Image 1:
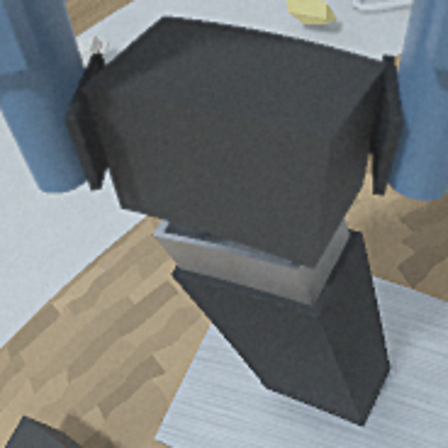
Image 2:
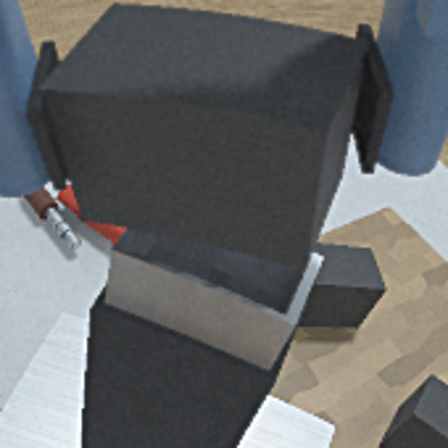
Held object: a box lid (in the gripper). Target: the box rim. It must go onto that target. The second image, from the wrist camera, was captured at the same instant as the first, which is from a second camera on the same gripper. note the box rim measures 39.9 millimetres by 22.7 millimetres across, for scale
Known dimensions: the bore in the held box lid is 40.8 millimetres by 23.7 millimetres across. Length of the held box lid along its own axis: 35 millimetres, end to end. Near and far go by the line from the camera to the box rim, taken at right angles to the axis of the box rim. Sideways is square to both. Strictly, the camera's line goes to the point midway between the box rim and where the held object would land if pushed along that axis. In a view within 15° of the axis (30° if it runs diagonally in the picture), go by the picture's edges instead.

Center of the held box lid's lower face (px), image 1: [242, 193]
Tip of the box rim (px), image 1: [242, 212]
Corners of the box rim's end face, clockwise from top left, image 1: [194, 167], [338, 194], [297, 270], [152, 235]
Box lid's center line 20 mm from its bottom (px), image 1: [238, 125]
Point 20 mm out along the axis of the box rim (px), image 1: [212, 161]
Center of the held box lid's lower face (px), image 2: [214, 192]
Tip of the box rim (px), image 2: [222, 250]
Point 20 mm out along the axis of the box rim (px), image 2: [248, 181]
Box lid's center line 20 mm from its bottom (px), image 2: [210, 119]
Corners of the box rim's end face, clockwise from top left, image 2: [156, 187], [323, 257], [295, 325], [111, 249]
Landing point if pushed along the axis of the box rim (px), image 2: [201, 234]
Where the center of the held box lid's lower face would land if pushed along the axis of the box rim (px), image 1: [258, 224]
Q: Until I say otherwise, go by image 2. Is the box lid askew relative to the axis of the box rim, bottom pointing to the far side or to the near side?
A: Far side
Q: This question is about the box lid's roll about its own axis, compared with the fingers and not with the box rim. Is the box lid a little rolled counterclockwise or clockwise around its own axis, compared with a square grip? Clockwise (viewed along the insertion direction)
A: Clockwise
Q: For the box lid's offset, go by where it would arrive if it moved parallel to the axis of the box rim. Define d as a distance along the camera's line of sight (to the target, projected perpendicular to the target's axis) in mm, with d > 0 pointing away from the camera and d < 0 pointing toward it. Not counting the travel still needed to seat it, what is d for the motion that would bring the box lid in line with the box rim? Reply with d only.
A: -2.9
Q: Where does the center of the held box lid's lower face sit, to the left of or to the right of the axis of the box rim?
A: Left
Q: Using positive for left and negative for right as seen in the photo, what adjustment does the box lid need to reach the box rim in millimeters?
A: -5.2 mm
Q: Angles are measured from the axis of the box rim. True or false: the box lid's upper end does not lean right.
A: true
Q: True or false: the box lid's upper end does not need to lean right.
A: false
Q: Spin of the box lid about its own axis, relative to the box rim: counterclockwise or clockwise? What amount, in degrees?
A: 2° counterclockwise
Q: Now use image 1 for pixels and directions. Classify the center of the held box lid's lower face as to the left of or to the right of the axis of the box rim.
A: Right
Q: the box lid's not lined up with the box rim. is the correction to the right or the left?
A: to the left
